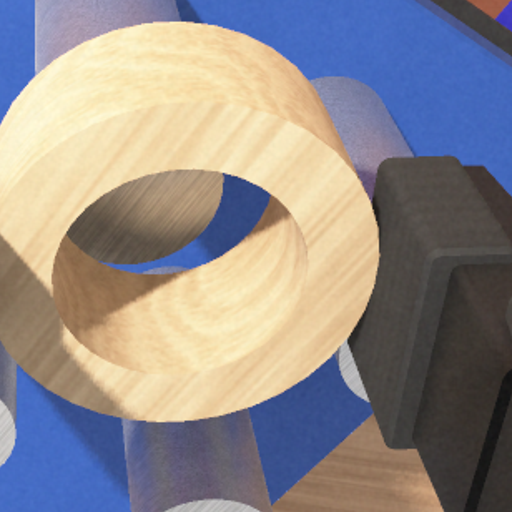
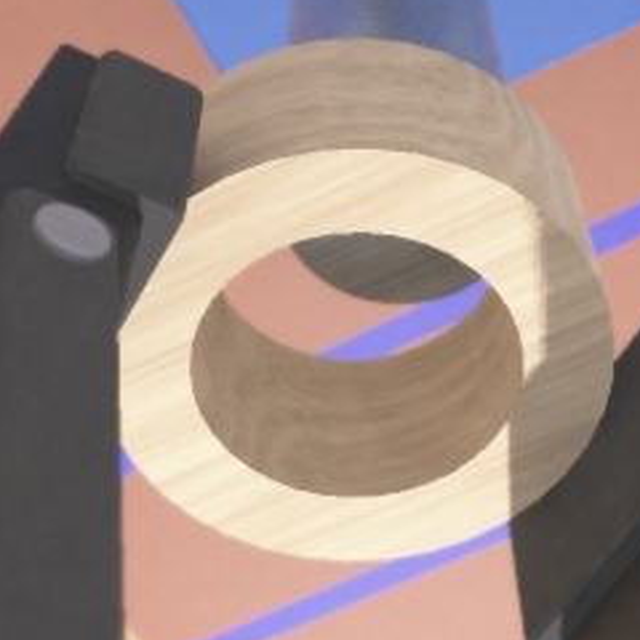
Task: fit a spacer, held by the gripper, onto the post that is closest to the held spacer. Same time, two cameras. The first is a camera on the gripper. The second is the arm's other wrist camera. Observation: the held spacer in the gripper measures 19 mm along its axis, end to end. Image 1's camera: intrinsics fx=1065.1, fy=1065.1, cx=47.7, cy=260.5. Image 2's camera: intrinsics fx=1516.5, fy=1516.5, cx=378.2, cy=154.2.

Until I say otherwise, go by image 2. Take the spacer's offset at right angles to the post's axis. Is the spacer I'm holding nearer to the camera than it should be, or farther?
It's farther than it should be.
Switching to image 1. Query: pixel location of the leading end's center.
(161, 184)
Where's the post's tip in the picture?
(129, 189)
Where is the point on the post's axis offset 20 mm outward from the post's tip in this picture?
(143, 288)
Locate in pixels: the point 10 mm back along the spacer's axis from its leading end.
(170, 232)
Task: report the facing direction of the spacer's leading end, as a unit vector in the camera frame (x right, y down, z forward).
[-0.01, -0.59, 0.81]
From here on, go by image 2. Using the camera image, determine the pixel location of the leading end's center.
(354, 241)
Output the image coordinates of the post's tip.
(403, 202)
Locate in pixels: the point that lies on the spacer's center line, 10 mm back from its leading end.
(355, 307)
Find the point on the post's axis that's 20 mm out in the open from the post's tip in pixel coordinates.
(412, 335)
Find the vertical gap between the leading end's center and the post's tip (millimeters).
4
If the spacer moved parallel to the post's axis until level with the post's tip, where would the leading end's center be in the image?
(353, 215)
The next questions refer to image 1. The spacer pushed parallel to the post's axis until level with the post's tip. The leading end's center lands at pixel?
(157, 164)
